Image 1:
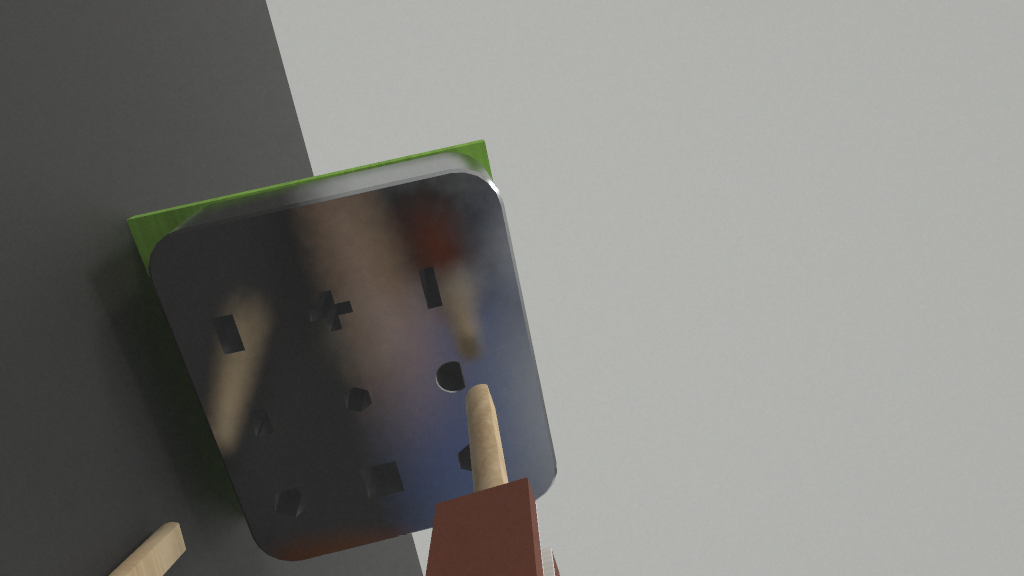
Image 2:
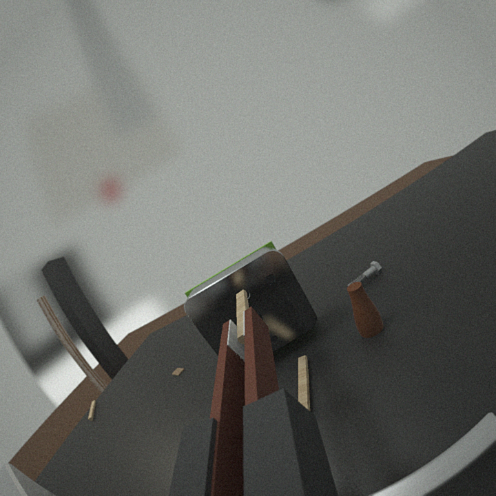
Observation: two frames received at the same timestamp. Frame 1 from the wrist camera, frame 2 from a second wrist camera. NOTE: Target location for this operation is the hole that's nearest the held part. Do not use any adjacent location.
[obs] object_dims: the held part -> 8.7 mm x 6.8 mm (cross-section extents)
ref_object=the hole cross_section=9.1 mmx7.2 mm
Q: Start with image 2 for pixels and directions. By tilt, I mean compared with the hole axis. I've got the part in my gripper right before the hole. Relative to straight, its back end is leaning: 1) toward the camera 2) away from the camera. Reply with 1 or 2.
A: 2

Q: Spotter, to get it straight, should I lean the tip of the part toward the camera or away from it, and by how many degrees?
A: Away from the camera, 2.1°

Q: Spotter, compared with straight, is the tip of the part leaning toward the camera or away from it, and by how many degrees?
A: Toward the camera, 2.1°

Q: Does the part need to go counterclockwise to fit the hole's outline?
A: No

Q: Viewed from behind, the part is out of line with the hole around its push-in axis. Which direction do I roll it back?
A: Clockwise

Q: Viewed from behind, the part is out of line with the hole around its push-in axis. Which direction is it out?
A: Counterclockwise

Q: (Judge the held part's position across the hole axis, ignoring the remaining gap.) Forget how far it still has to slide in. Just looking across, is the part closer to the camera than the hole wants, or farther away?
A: closer

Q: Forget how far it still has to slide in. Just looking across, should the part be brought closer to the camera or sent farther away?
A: farther away

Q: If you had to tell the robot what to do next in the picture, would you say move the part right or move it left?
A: I'd say move it right.

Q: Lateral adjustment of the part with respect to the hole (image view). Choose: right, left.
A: Right
